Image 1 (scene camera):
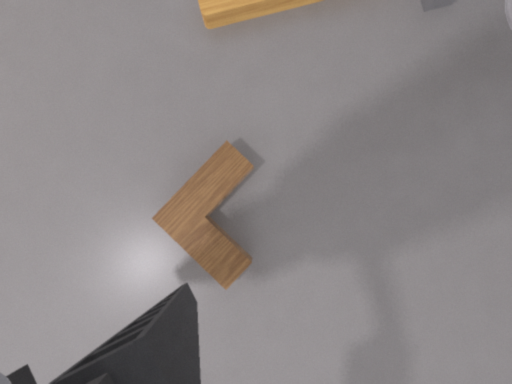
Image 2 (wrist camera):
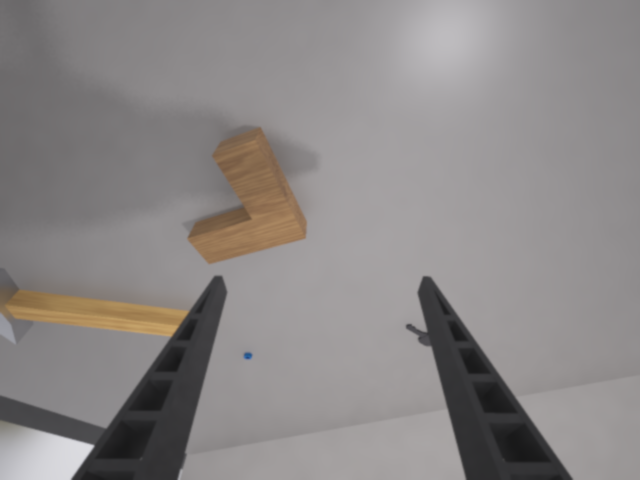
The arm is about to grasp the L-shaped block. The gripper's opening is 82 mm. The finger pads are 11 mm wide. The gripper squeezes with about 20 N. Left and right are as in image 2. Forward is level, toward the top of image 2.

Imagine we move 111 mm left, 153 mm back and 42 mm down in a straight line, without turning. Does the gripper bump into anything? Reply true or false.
false
